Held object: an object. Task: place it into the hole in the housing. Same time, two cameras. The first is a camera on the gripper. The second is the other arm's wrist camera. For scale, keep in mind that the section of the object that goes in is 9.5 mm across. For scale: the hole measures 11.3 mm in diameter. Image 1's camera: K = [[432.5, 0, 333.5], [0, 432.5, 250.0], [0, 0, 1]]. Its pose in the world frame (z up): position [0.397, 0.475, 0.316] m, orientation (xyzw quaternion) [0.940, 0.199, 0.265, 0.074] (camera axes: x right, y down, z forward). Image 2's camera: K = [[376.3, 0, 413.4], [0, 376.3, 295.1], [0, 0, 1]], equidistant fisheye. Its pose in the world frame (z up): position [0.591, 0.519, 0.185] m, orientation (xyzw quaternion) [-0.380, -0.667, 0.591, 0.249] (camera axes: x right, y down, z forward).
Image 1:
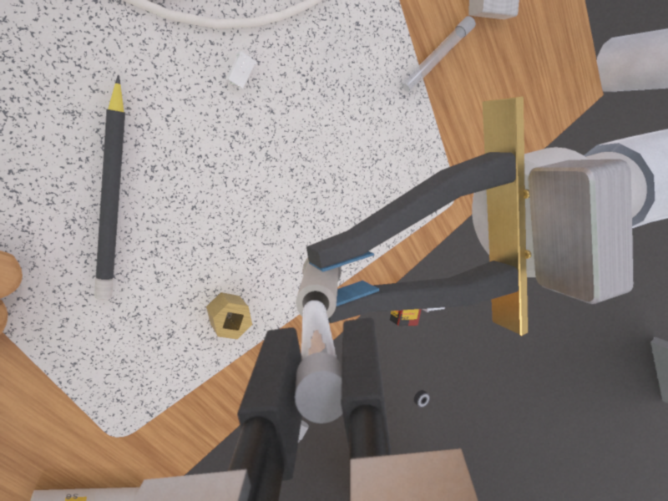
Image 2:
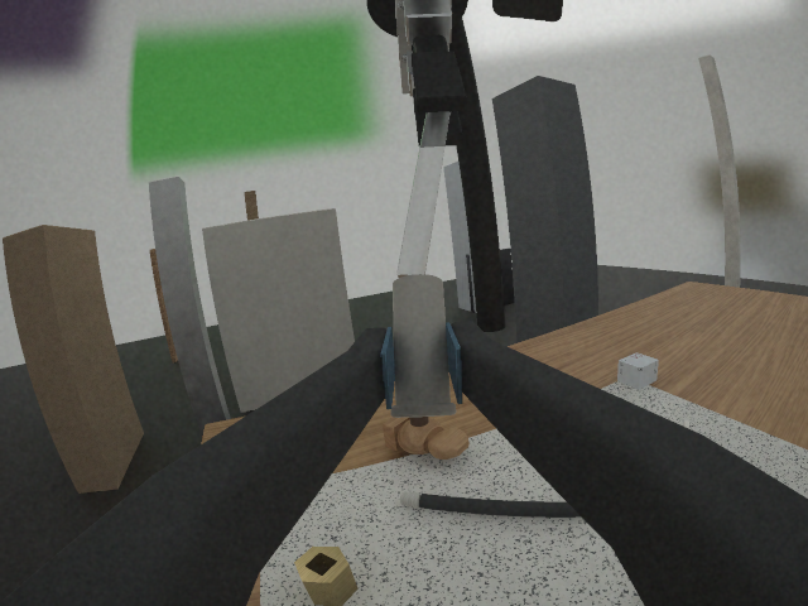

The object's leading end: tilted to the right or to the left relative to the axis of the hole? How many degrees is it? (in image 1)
3° left
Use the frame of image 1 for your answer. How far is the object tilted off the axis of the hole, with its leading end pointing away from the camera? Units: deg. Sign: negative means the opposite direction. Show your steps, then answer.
If it were straight, the object would be seen about 25° from end-on
It's seen about 12° from end-on
Its rear end leans 25 - 12 = 13° nearer to the camera, so its leading end points further from the camera
Answer: 13
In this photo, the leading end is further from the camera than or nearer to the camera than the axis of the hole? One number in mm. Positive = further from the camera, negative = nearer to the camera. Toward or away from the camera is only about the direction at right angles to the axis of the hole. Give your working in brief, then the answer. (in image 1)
Image 1: leading end at [314, 311], hole at [315, 303]
Image 2: leading end at [410, 278], hole at [417, 284]
Let g be the gap along the axis, d the offset away from image 1's camera, and s the offset to the right in image 1
s ≈ 0.0 mm
In image 1 it looks 3.3 mm out along the axis: 0.41 g + 0.91 d = 3.3
In image 2 it looks 2.0 mm out along the axis: 0.93 g - 0.12 d + 0.34 s = 2.0
Solving: g = 2.5 mm, d = 2.5 mm
Answer: 2.5
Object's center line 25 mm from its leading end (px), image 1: [315, 326]
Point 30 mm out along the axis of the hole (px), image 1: [309, 338]
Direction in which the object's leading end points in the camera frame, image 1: [-0.06, -0.07, 1.00]
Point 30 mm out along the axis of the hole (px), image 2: [414, 207]
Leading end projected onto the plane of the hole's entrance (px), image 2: [410, 285]
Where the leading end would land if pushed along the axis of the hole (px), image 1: [314, 308]
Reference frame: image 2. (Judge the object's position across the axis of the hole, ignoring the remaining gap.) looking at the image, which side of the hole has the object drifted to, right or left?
left
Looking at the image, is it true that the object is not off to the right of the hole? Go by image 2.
Yes
